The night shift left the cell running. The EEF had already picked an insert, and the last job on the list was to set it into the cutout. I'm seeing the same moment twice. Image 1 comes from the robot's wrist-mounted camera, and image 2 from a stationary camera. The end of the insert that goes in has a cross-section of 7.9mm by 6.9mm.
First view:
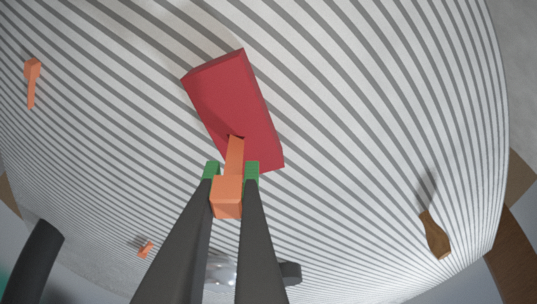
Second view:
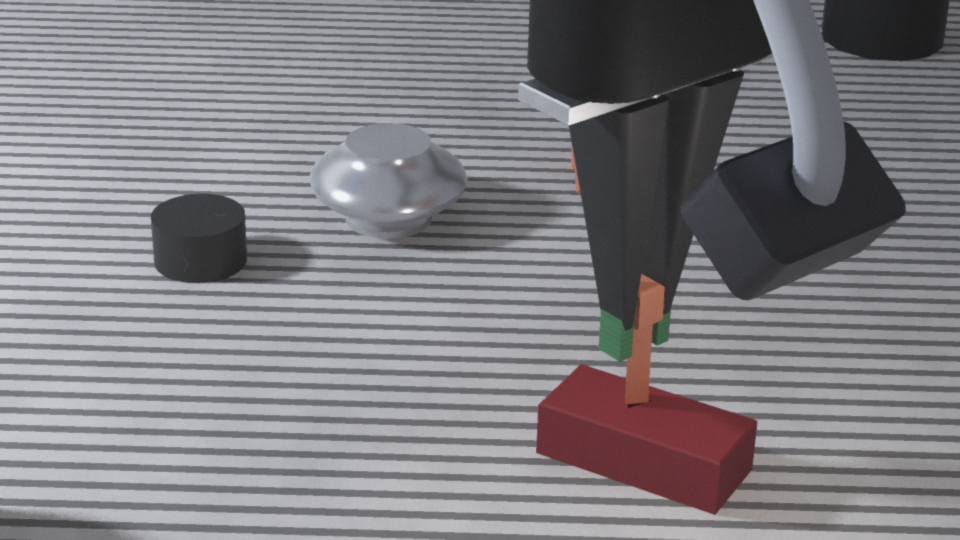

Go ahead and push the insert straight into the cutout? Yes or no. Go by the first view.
No. Twist the insert 20° counterclockwise, as seen from its back end. Then guide it straight in.

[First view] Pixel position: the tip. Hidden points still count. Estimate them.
[235, 140]

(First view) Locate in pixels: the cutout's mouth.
[235, 140]

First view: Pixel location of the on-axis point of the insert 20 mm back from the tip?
[231, 166]

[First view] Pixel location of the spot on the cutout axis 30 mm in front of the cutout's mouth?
[227, 181]

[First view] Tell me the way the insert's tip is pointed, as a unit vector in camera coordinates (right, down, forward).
[-0.05, -0.59, 0.81]

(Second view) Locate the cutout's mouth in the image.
[635, 400]

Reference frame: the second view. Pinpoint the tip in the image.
[634, 399]

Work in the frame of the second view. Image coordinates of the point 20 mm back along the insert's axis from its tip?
[637, 348]

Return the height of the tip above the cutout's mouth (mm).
0.3 mm

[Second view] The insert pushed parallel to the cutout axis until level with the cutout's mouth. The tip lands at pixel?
[634, 400]

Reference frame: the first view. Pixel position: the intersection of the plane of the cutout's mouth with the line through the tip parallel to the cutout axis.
[235, 140]
